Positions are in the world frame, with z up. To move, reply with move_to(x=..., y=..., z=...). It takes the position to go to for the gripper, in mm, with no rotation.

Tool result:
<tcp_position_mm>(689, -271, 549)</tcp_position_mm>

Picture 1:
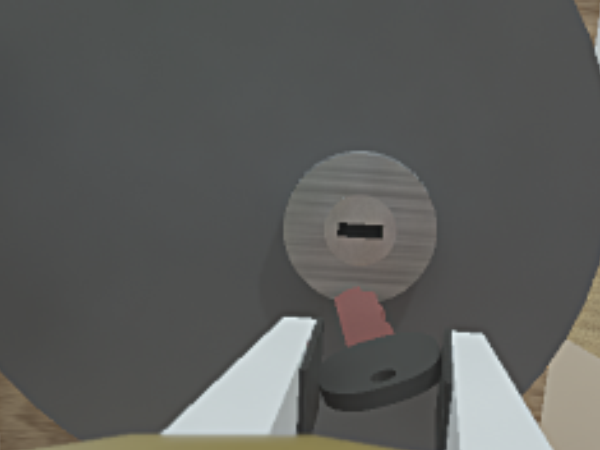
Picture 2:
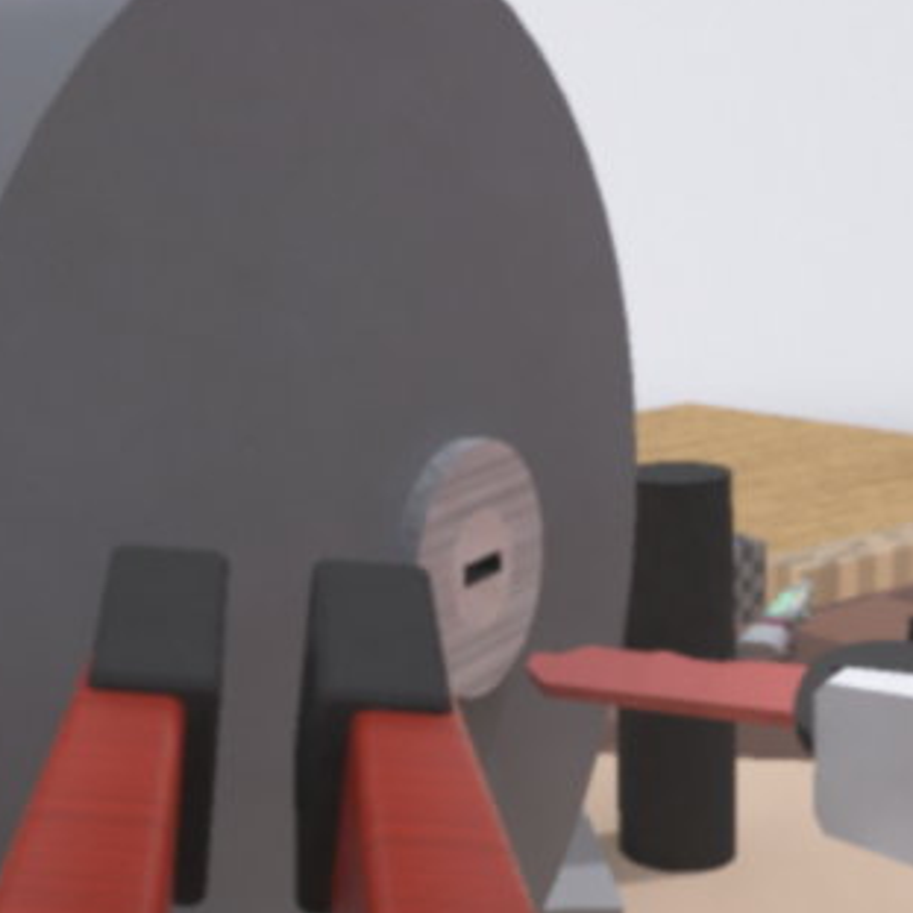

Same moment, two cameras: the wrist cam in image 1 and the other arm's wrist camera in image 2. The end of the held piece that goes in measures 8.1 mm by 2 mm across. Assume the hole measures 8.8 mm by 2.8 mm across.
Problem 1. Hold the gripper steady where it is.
move_to(x=689, y=-271, z=549)
